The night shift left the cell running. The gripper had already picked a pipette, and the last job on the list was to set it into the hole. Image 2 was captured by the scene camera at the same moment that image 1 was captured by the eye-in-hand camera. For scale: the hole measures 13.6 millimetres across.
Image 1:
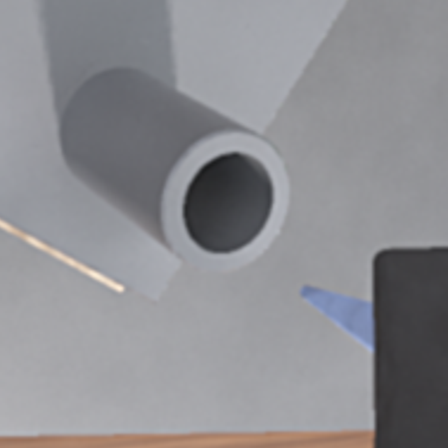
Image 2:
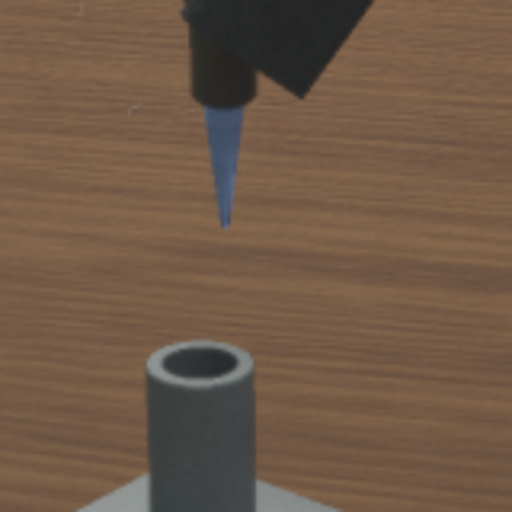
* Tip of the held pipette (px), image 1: (305, 291)
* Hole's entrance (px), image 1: (229, 204)
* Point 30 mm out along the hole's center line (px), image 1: (364, 292)
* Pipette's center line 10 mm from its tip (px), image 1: (356, 317)
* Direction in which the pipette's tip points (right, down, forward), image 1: [-0.58, -0.39, 0.72]
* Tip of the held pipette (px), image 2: (225, 226)
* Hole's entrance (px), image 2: (200, 363)
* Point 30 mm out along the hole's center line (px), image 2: (197, 201)
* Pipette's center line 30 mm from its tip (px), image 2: (223, 63)
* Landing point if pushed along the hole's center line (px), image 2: (226, 360)
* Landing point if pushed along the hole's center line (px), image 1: (197, 216)
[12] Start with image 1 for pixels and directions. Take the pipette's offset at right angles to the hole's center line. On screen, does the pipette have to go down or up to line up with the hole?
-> Up
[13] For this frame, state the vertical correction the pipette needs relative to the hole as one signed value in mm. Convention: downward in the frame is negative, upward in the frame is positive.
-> +4 mm
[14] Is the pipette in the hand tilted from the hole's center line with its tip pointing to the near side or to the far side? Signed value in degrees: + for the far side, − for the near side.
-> +4.7
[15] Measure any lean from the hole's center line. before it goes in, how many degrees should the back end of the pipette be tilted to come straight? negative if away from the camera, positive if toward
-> -4.7°
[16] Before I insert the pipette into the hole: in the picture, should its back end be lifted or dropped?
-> Dropped
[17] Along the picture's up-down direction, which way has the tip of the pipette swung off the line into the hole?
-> Downward
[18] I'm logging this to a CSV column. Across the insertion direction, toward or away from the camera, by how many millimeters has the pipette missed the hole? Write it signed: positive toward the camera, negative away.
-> 3
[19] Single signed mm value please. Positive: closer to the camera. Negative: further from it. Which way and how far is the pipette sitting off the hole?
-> 3
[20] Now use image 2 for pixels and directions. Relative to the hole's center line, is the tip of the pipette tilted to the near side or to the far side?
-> Far side
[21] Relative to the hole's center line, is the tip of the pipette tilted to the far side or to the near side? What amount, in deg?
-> Far side, 6.9 degrees
